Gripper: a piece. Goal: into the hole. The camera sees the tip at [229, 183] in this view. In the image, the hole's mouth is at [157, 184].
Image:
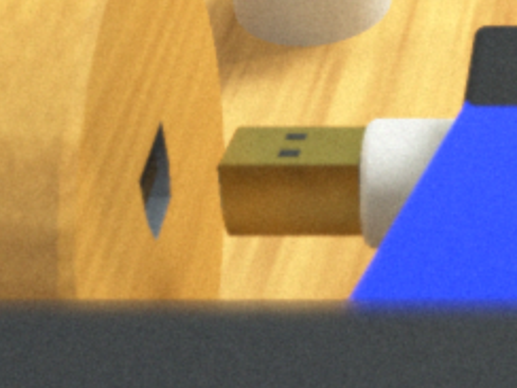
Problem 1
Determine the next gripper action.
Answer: Roll the piece 14° anticlockwise, as seen from its back end. Then slide it straight in.
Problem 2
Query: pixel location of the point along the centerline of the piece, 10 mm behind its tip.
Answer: [345, 183]
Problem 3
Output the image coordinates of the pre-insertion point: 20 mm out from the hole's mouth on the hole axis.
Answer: [388, 184]
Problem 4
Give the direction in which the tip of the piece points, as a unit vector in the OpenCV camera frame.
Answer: [-1.00, 0.00, 0.00]
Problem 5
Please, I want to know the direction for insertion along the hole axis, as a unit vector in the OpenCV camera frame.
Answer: [-1.00, 0.00, 0.00]
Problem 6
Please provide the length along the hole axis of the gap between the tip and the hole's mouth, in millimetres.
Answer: 6
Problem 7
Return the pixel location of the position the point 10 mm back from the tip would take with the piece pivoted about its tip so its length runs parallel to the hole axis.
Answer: [345, 183]
